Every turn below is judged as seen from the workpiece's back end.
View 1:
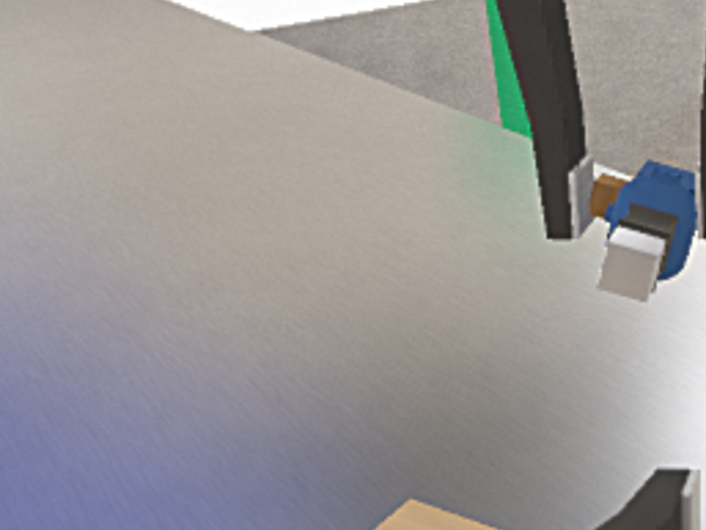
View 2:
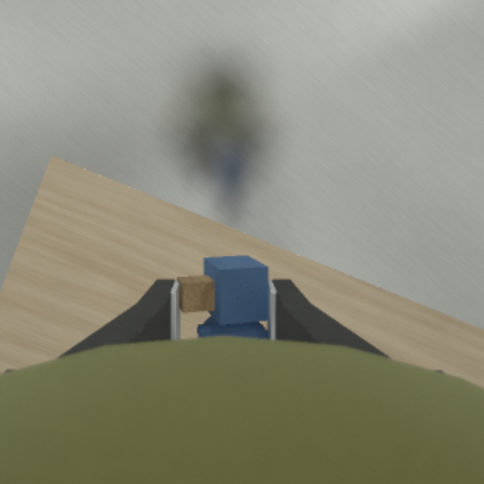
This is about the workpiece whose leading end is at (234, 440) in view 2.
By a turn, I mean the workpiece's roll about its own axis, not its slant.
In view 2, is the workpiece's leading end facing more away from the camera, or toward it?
away
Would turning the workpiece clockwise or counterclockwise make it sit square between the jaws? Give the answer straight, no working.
clockwise
